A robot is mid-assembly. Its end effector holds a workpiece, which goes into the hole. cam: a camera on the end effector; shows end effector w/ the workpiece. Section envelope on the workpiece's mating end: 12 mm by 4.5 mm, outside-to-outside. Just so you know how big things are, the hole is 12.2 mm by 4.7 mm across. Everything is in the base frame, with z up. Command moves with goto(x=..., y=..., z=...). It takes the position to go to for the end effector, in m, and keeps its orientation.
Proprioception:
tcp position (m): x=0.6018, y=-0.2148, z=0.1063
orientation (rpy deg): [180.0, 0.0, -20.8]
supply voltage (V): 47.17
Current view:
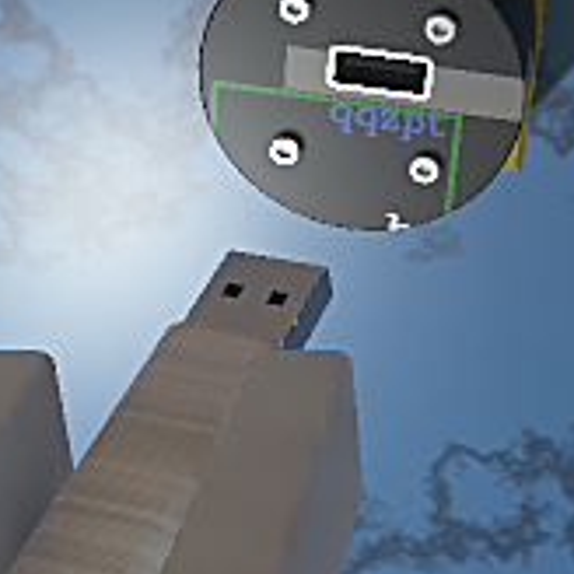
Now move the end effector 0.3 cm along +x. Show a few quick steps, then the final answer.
Now at x=0.6018, y=-0.2148, z=0.1063
Move by x=0.0030, y=0.0000, z=0.0000
x: 0.6018 + 0.0030 = 0.6048
y: -0.2148 + 0.0000 = -0.2148
z: 0.1063 + 0.0000 = 0.1063
Final answer: goto(x=0.6048, y=-0.2148, z=0.1063)
